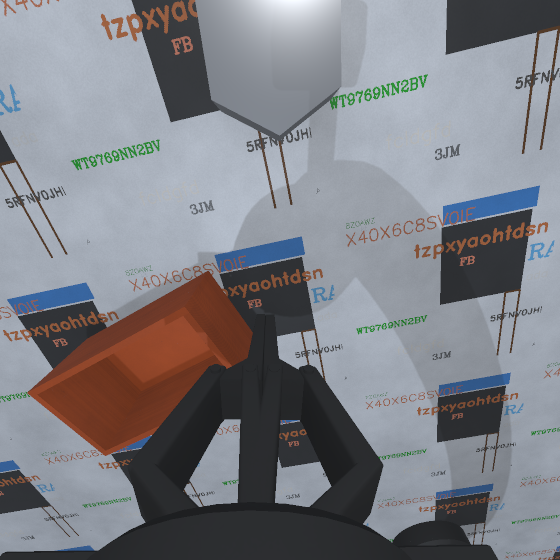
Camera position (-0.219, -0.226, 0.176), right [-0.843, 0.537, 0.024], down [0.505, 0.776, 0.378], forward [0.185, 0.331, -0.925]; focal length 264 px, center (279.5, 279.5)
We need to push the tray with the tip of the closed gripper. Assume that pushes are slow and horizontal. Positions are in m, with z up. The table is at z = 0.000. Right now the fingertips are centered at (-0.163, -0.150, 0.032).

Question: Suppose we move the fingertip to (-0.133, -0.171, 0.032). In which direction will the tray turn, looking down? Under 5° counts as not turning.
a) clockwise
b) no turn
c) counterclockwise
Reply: c

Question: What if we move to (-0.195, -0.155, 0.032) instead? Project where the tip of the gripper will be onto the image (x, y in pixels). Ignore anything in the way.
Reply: (305, 300)
